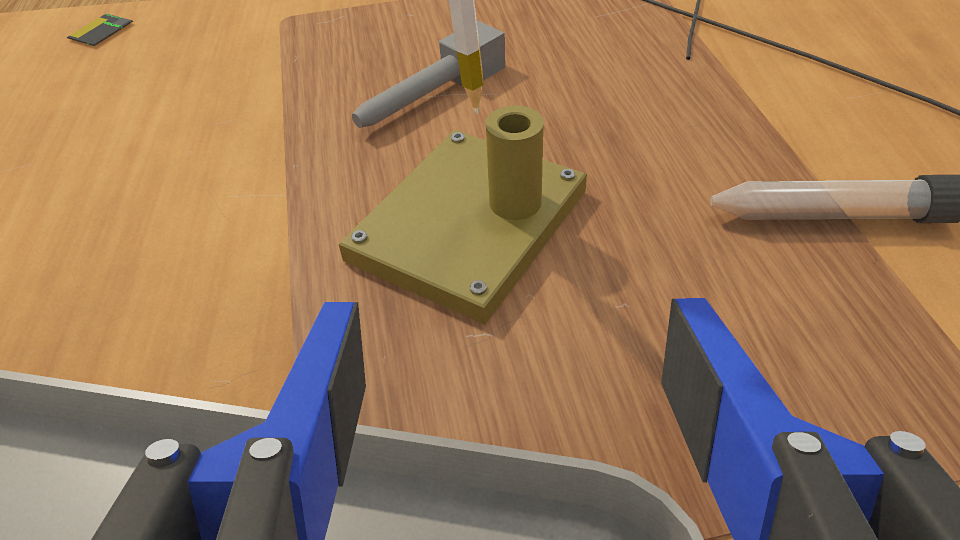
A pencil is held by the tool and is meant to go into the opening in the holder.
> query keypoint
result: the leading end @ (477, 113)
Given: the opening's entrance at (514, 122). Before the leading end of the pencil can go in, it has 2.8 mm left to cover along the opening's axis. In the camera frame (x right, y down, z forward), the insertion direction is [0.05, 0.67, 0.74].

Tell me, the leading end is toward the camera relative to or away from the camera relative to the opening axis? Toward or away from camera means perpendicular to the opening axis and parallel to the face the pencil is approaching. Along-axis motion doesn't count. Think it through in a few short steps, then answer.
Leading end at (477, 113), opening at (514, 122)
Gap along the axis ≈ 2.8 mm
Pushed straight in, it lands at (477, 120)
Its miss has a component of 3.6 px away from the camera
Scale that way ≈ 1.78 px/mm
Offset = 3.6 / 1.78 = 2.0 mm
So: away

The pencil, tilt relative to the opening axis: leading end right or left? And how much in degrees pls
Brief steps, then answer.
Leading end at (477, 113)
30 mm back along its center line: (468, 49)
If it were straight, that would be at (472, 29)
The difference has a component of 4.0 px left
At about 3.37 px/mm, that's 4.0 / 3.37 = 1.2 mm
Its top leans asin(1.2 / 30) = 2° that way, so its leading end points right
So: right, 2°

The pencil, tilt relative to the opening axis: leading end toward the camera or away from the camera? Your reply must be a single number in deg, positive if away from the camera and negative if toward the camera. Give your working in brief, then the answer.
If it were straight, the pencil would be seen about 55° from end-on
It's seen about 38° from end-on
Its top leans 55 - 38 = 17° toward the camera, so its leading end points away from the camera
So: 17

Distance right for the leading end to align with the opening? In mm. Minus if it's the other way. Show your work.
Leading end at (477, 113), opening at (514, 122)
Gap along the axis ≈ 2.8 mm
Pushed straight in, it lands at (477, 120)
Its miss has a component of 37.0 px left
Scale that way ≈ 3.01 px/mm
Offset = 37.0 / 3.01 = 12.3 mm
So: 12.3

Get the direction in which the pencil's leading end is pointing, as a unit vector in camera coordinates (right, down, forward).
[0.09, 0.41, 0.91]

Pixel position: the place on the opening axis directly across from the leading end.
(514, 115)
